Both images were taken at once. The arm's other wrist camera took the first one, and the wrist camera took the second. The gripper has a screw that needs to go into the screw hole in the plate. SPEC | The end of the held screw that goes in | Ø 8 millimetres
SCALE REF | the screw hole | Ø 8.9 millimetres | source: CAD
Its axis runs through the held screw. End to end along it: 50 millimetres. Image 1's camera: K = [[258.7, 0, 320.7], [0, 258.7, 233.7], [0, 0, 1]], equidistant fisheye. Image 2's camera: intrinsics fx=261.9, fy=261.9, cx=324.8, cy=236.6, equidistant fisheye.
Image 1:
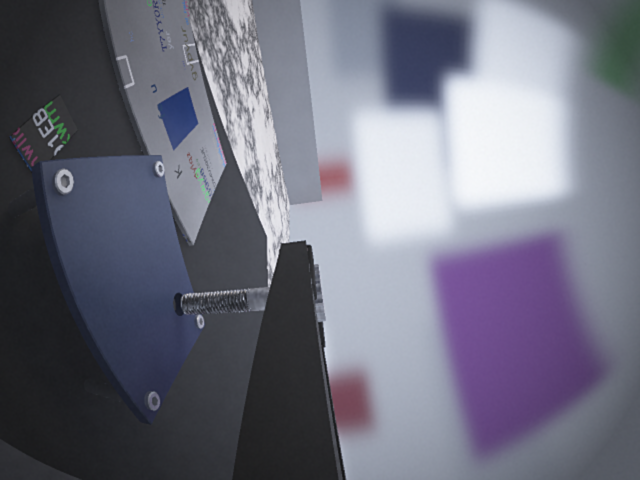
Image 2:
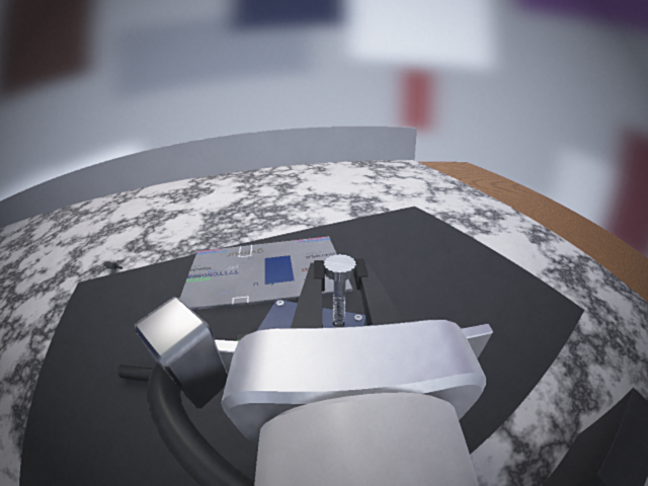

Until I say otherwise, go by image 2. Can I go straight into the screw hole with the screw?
Yes. It's lined up and straight, so guide it straight in.
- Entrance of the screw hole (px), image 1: [179, 304]
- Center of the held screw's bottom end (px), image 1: [185, 304]
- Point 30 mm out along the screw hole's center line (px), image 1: [254, 299]
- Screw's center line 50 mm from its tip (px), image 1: [321, 292]
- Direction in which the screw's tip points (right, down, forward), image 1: [-0.99, 0.13, -0.01]
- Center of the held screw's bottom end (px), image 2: [338, 320]
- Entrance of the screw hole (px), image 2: [338, 323]
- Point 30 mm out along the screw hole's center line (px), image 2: [339, 292]
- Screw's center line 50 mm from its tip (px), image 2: [339, 263]
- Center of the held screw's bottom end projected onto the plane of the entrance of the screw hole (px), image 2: [338, 323]
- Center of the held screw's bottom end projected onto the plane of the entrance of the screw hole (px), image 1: [179, 304]
